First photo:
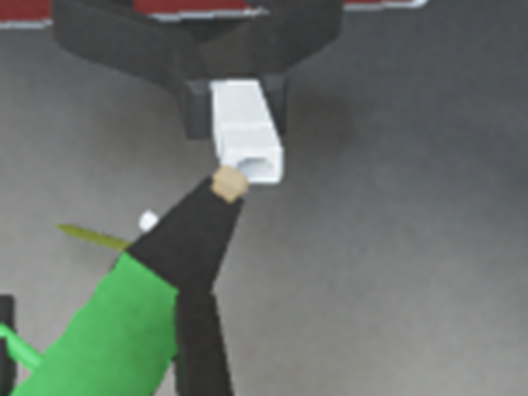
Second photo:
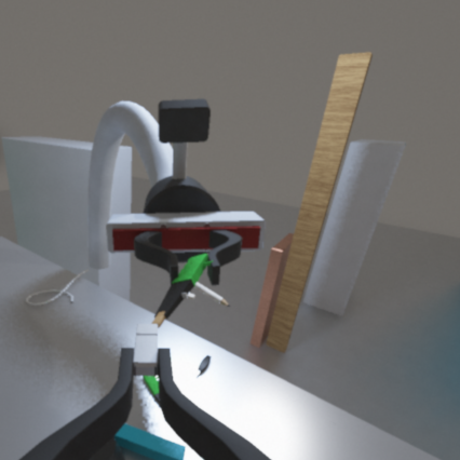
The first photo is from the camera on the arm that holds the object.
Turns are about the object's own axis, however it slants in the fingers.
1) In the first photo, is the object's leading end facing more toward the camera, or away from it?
Away

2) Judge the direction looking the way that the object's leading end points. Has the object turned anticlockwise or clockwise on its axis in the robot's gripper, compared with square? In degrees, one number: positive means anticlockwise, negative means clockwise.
-27

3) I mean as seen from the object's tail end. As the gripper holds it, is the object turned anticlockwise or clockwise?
Clockwise

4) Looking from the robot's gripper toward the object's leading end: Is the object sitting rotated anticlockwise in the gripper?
No

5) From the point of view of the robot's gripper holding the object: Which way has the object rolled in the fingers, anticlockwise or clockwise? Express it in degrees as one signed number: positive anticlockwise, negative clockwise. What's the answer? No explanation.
-27
